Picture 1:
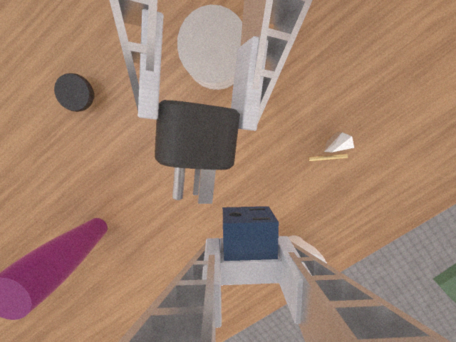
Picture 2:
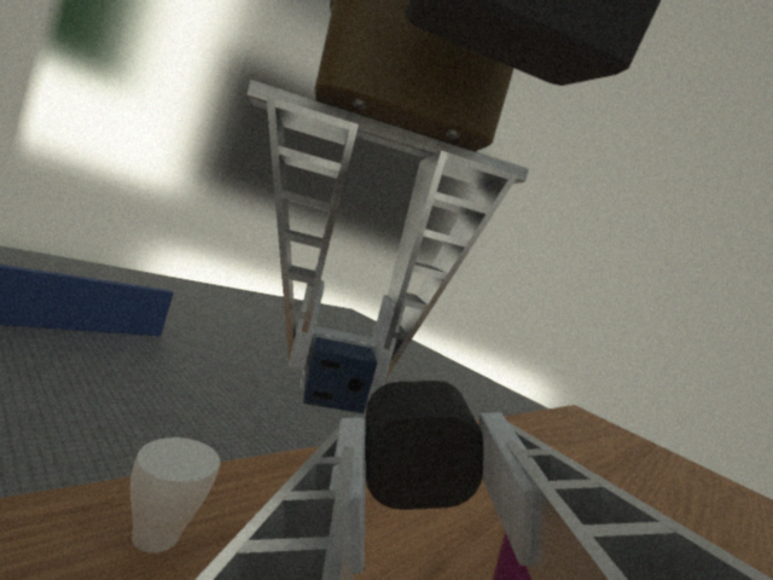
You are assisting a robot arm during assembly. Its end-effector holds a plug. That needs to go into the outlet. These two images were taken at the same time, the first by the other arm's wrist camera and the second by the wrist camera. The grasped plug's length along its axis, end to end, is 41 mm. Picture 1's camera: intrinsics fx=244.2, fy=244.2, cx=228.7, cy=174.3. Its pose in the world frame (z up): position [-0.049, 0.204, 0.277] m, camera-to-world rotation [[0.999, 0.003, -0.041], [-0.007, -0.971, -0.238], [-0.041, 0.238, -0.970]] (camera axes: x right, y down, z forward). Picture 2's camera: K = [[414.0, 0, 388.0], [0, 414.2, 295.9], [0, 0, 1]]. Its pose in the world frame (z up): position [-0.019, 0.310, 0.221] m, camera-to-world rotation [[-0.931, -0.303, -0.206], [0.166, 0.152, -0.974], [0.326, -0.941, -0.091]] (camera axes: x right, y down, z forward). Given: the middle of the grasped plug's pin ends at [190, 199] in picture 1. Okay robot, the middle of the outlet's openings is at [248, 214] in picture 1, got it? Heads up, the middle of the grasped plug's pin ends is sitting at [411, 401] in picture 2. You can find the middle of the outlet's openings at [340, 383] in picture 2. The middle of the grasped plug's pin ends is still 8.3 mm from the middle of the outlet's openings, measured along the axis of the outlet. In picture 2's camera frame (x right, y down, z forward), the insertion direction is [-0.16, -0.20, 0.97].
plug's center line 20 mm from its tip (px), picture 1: [194, 155]
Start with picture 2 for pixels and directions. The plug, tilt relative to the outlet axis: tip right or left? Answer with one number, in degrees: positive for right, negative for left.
6
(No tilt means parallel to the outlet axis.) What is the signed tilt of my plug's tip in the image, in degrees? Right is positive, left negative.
6°
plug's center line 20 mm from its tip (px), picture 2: [417, 427]
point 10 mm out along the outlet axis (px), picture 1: [248, 193]
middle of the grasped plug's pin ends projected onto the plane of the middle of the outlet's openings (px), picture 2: [406, 392]
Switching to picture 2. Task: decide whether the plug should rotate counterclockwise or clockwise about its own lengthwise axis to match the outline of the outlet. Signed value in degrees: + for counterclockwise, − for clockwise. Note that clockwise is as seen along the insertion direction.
-16
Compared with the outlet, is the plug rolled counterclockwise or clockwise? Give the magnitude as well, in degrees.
16 deg counterclockwise
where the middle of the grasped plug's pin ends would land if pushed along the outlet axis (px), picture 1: [191, 216]
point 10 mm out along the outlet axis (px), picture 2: [341, 394]
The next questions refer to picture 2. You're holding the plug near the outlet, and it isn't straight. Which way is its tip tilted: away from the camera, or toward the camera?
away
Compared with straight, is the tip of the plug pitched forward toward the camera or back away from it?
The tip is pitched back away from the camera.
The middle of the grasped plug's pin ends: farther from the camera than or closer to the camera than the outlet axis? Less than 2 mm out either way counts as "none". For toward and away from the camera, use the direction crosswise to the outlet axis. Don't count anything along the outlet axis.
farther
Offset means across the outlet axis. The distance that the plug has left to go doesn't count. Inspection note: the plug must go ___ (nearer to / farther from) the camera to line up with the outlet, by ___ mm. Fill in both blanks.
Nearer to, 12 mm
